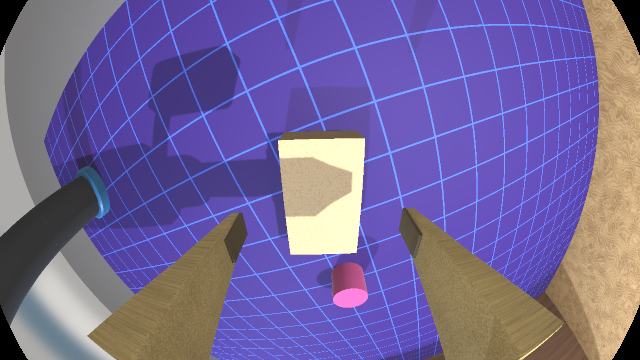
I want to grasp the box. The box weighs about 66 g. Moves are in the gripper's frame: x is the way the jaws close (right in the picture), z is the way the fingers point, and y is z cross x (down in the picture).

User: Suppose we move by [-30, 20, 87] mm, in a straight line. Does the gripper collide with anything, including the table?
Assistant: Yes
